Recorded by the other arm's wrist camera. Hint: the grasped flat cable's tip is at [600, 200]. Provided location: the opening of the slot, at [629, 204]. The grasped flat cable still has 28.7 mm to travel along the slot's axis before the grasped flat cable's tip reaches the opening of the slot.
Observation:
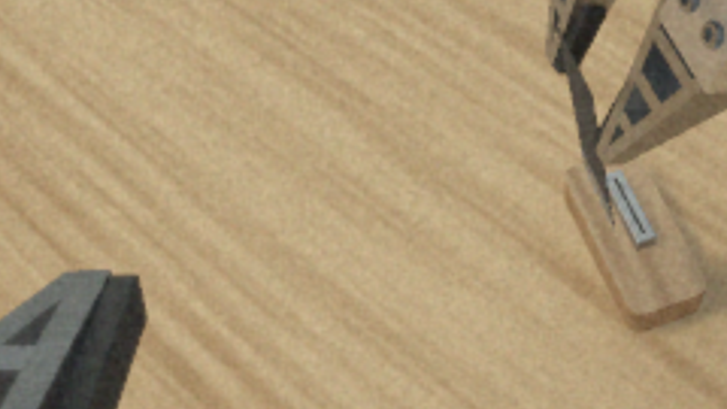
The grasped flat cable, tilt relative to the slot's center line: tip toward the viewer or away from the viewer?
Away

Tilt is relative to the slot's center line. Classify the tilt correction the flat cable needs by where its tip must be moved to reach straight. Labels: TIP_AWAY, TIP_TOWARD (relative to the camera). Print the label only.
TIP_TOWARD

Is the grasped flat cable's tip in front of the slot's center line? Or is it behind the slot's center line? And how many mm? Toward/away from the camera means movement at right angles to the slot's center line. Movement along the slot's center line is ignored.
In front, 19.0 mm

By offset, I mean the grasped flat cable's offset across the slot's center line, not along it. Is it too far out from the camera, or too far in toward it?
Too far in toward the camera, 19.0 mm.

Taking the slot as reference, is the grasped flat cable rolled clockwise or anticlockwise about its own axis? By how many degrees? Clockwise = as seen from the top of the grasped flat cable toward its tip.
Clockwise, 2°

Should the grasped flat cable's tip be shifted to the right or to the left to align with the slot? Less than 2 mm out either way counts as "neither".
Right

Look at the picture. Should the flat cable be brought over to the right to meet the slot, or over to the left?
right

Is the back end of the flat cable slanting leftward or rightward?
It slants leftward.

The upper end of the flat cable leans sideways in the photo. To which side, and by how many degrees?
Left, 7°
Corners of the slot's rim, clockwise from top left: [613, 178], [617, 177], [645, 231], [642, 233]
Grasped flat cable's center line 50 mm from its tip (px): [575, 67]
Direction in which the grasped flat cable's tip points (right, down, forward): [0.19, 0.44, 0.88]
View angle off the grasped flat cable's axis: 30°
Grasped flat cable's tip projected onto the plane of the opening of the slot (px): [593, 266]
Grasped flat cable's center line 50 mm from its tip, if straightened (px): [613, 50]
